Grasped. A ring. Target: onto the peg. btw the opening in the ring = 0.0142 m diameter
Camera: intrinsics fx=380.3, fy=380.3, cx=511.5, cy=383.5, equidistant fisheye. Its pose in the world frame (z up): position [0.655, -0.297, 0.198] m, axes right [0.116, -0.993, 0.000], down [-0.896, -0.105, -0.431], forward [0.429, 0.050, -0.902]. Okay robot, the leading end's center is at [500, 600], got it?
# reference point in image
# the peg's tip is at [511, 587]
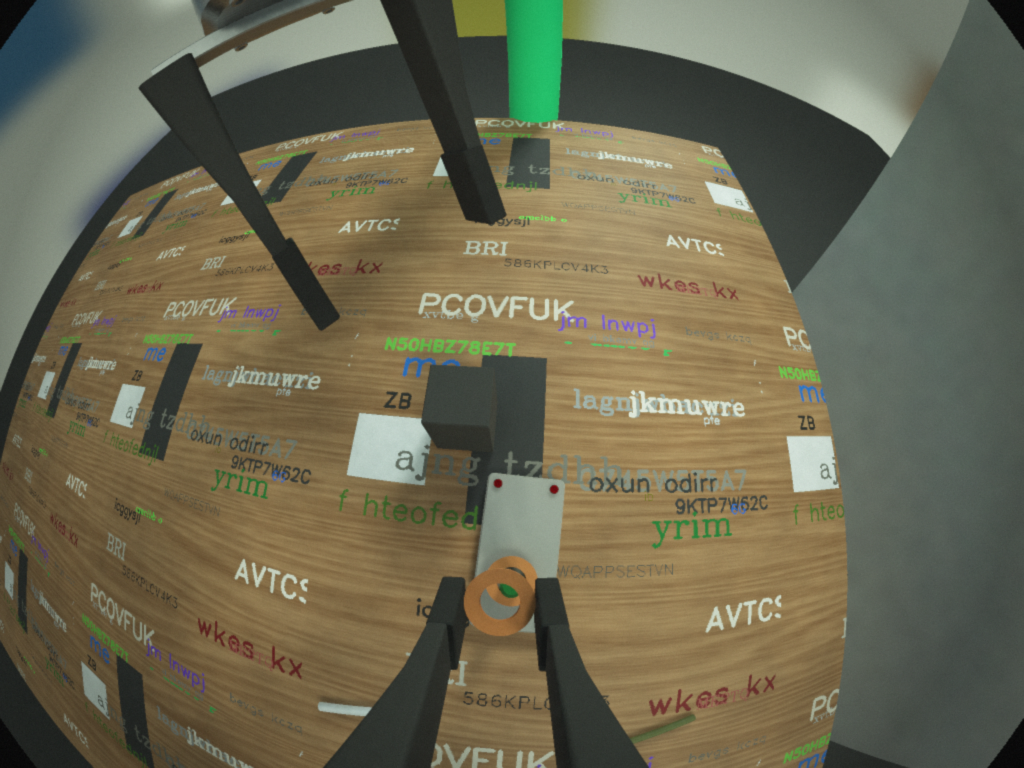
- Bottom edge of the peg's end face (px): [511, 595]
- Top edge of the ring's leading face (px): [500, 568]
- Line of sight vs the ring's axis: 7°
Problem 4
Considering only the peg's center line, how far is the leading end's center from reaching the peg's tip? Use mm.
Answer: Unclear from nearly end-on: roughly 7 to 23 mm. A side view would help.
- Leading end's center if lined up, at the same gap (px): [511, 589]
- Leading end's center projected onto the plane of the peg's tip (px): [500, 597]
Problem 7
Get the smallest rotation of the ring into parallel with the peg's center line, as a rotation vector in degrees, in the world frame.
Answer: [0, 0, 0]
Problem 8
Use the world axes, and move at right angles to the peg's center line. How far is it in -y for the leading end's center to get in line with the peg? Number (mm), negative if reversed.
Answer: +3.4
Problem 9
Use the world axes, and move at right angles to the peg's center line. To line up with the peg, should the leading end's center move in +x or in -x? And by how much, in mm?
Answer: +x, 4.6 mm
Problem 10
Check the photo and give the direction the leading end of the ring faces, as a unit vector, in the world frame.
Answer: [0.00, 0.00, -1.00]
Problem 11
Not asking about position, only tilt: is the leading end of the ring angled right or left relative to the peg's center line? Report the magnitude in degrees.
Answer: 0°
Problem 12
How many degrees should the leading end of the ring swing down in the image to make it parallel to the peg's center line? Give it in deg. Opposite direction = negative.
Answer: 0
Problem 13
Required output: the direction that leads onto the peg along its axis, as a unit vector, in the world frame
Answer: [0.00, 0.00, -1.00]
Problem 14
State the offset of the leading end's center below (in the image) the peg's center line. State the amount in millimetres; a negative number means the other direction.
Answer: +4.2
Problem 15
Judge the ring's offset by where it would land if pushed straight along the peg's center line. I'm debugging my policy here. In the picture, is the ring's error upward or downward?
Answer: Downward
